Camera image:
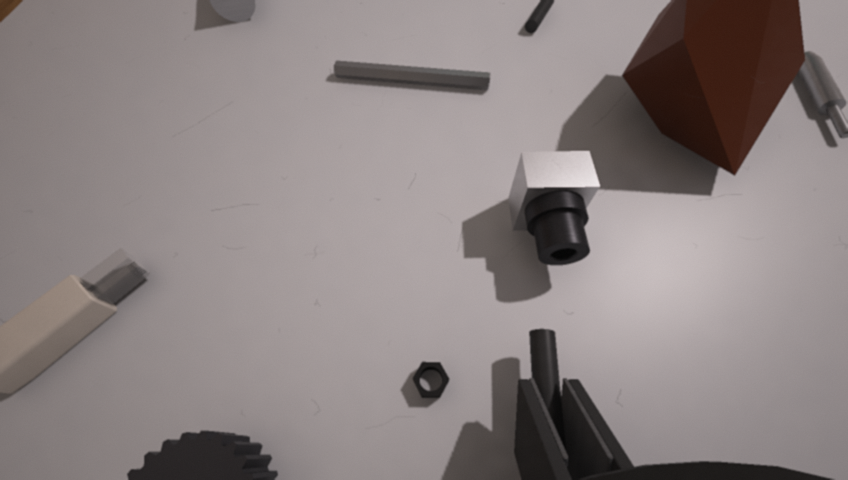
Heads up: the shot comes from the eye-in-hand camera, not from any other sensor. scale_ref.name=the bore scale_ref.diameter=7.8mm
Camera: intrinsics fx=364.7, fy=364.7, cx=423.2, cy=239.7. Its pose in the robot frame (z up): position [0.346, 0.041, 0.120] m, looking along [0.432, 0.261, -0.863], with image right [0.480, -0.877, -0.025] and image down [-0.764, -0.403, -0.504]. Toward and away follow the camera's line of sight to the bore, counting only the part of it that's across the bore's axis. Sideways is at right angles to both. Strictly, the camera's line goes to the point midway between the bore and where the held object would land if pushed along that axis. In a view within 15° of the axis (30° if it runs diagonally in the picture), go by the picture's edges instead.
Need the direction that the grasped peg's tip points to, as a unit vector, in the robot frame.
[0.91, 0.40, 0.02]
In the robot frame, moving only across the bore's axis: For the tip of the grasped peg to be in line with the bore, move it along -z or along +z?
+z
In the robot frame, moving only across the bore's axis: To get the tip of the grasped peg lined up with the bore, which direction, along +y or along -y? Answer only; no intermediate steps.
-y
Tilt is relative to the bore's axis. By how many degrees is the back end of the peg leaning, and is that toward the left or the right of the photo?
5°, toward the left.
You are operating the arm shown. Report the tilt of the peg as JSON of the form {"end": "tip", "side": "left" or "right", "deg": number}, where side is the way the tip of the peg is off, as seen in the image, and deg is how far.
{"end": "tip", "side": "right", "deg": 5}
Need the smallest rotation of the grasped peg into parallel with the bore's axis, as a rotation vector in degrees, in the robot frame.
[0, 1, 5]
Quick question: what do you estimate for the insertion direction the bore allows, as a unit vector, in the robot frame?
[0.88, 0.48, 0.00]
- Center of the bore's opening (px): [563, 254]
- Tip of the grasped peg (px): [542, 332]
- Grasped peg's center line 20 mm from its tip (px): [547, 406]
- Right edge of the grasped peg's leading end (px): [555, 332]
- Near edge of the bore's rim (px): [563, 249]
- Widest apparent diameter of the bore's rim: 26 px
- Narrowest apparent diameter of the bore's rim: 11 px
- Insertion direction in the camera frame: [0.00, -0.86, 0.50]
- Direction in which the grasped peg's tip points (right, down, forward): [0.08, -0.87, 0.49]
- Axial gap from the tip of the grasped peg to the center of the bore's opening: 24.6 mm
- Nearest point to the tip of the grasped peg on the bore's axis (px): [579, 330]
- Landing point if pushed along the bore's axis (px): [530, 257]
